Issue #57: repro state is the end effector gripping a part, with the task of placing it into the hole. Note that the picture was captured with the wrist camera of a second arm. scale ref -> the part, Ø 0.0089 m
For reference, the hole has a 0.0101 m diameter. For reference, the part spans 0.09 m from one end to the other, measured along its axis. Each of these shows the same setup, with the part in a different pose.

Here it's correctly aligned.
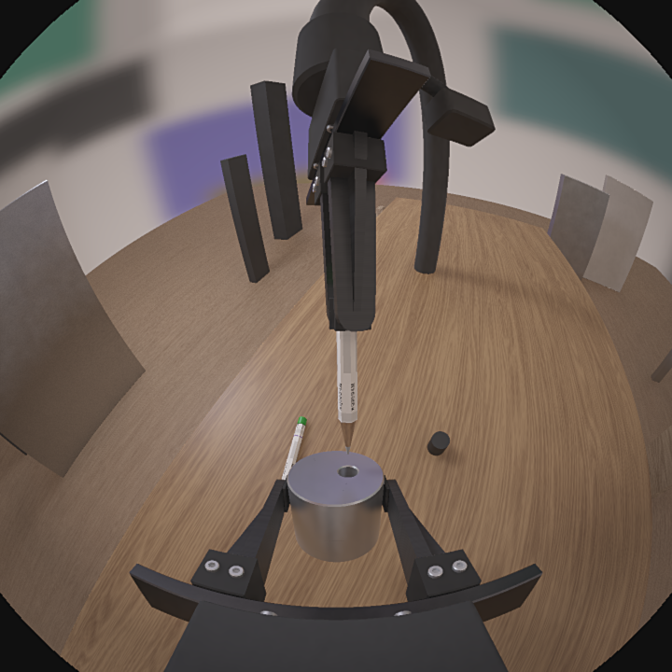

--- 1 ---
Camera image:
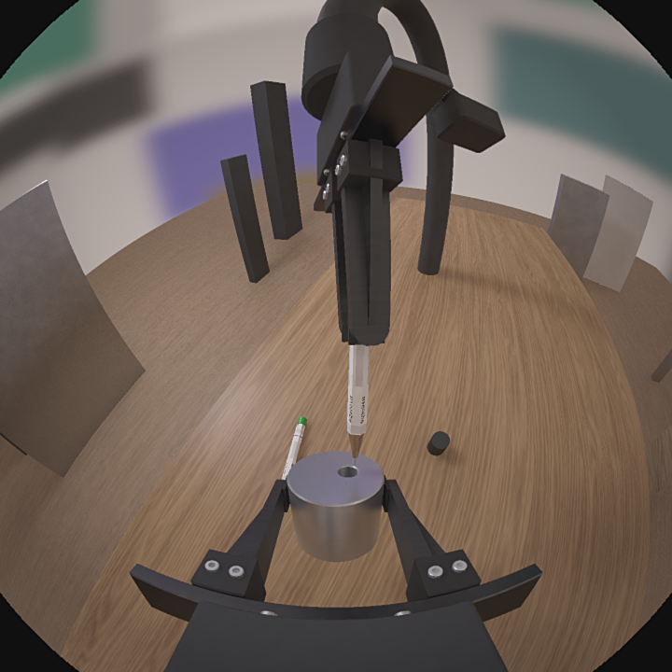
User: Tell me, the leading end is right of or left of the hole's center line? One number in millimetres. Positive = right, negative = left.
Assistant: 3

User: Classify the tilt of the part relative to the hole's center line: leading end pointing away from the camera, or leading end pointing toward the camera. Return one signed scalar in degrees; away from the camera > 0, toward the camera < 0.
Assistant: 0

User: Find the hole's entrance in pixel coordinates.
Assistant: (348, 471)

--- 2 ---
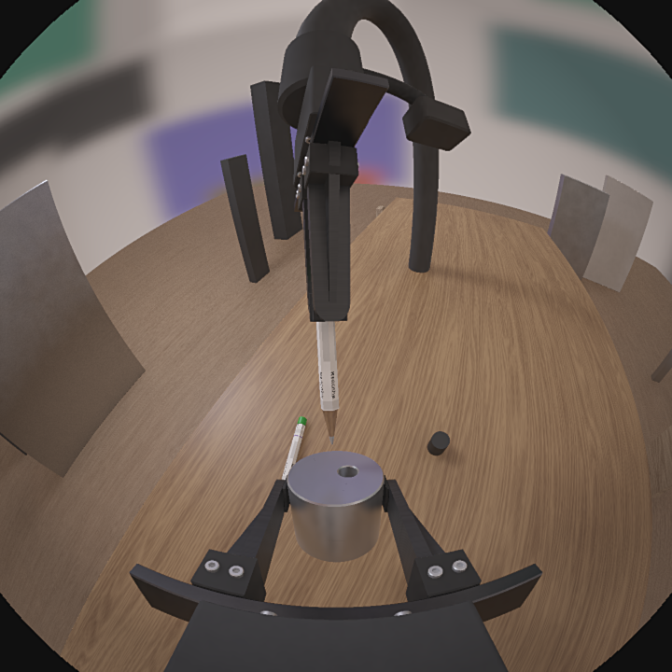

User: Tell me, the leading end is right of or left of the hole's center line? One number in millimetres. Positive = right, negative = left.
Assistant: -8

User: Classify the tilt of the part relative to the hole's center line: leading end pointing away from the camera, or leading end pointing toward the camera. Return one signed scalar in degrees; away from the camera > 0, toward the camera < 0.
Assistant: -5

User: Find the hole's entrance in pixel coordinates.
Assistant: (348, 471)

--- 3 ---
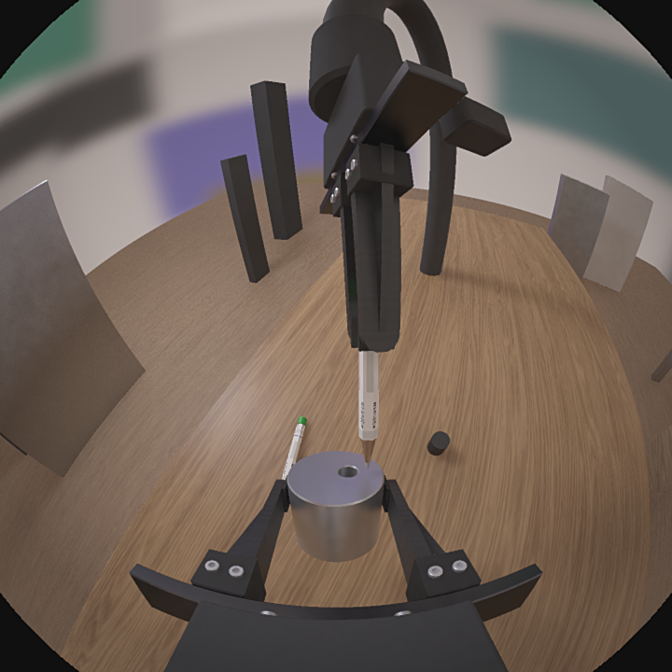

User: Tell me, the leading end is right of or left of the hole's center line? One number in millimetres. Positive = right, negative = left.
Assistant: 10

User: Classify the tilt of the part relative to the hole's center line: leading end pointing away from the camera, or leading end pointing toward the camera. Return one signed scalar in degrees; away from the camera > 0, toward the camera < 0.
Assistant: 0

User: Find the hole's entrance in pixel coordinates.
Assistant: (348, 471)

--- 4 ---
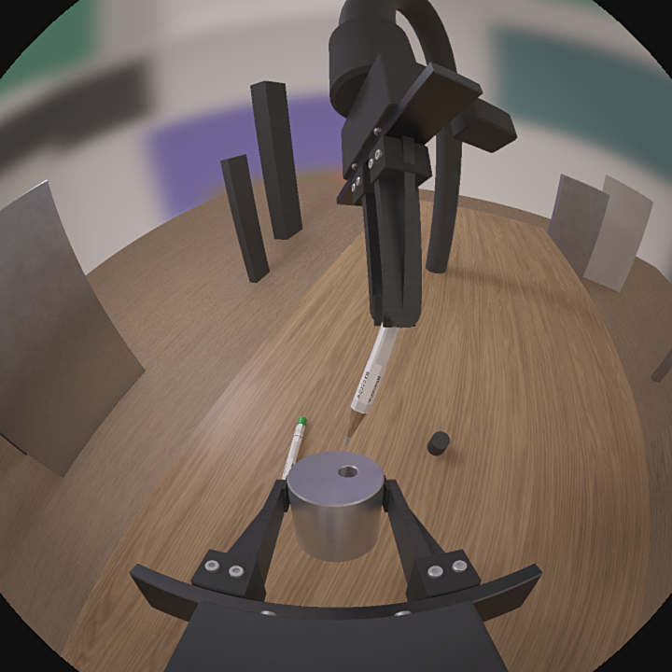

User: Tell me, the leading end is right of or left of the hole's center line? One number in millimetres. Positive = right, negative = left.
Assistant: -1

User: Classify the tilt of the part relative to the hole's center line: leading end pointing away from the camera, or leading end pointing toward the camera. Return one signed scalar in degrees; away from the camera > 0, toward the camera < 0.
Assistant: -4

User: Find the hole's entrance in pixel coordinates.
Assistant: (348, 471)

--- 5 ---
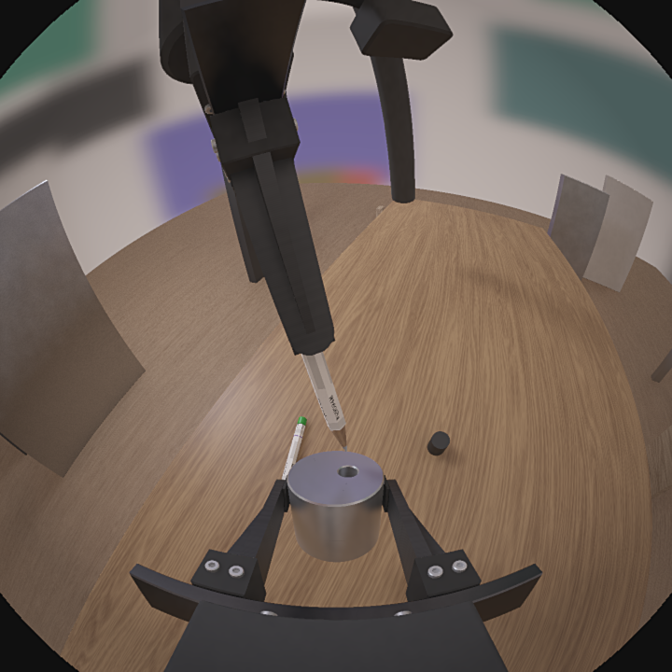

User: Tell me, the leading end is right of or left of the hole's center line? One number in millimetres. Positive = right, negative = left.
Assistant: -1

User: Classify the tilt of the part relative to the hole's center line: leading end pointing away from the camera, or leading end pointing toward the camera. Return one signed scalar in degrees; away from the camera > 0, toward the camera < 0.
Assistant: 17

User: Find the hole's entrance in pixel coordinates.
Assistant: (348, 471)
